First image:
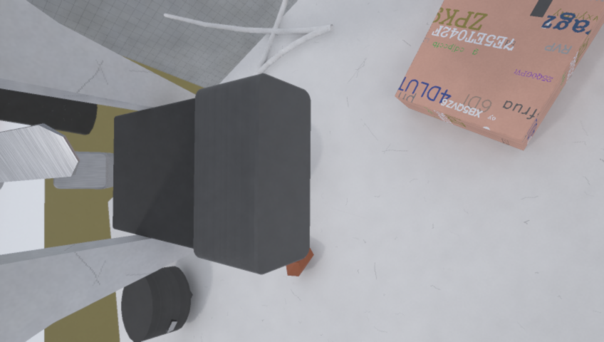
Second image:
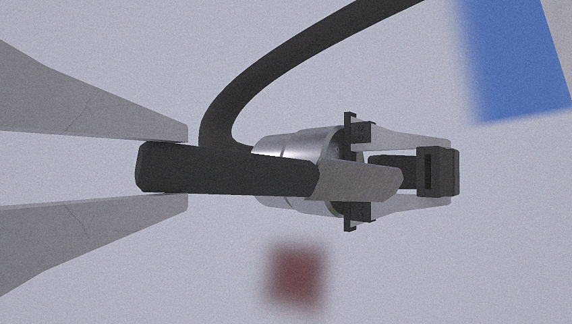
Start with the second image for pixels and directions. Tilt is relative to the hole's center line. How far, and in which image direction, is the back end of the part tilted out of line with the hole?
14° to the left
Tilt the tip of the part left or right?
Left
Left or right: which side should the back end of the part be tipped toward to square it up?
Right
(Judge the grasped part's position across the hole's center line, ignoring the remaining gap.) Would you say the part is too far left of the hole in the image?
Yes
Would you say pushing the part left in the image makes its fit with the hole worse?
Yes
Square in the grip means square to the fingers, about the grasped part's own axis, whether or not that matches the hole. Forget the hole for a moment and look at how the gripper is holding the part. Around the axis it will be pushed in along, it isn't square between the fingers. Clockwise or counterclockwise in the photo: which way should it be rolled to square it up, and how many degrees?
counterclockwise, 29 degrees
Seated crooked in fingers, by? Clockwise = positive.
+29°
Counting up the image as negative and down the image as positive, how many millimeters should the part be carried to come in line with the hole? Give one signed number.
-8.3 mm
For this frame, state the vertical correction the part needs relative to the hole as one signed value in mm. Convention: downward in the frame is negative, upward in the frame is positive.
+8.3 mm
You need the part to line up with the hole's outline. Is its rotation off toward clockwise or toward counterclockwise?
It's off toward clockwise.
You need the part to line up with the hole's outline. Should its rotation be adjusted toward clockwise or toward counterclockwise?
It should be adjusted toward counterclockwise.
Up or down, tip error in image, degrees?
Down 4°
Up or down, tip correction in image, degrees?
Up 4°
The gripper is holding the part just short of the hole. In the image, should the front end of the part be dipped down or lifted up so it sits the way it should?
up
